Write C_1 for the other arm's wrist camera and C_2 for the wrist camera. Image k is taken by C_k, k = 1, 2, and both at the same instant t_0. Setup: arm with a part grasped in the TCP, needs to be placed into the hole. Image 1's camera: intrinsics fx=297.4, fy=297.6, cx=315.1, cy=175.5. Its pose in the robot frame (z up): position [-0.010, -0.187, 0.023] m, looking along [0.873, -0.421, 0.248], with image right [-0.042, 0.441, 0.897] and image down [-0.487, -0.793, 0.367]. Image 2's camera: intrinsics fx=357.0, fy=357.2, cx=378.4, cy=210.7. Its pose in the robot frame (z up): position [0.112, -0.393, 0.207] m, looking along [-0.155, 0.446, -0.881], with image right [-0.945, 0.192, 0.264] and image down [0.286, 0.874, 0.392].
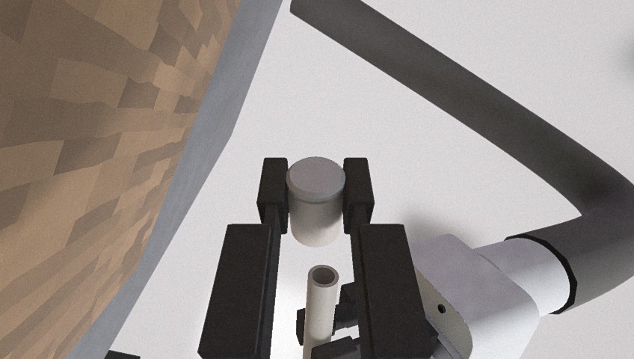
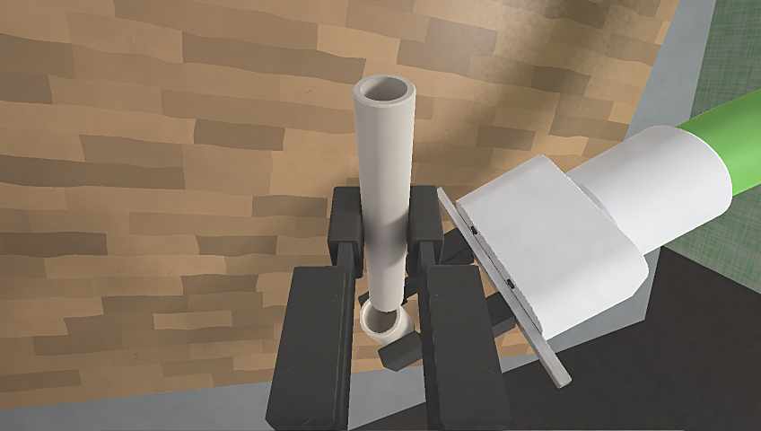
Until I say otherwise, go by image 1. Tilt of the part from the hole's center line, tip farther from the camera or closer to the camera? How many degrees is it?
farther, 19°

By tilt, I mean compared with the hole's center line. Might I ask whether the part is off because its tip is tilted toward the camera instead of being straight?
No

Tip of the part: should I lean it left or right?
Left.

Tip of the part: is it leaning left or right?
Right.

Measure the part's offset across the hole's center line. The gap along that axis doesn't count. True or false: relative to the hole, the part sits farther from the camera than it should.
False

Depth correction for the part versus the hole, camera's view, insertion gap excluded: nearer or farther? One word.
farther

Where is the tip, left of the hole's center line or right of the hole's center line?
right

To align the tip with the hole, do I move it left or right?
left
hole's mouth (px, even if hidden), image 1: (315,226)
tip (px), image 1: (323,275)
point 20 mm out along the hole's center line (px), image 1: (315,249)
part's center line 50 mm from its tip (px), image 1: (317,341)
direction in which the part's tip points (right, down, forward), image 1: [0.06, -0.90, -0.43]
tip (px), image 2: (386,295)
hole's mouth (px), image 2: (379,315)
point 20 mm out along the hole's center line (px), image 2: (367,303)
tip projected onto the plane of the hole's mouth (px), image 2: (400,312)
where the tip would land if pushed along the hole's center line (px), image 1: (324,246)
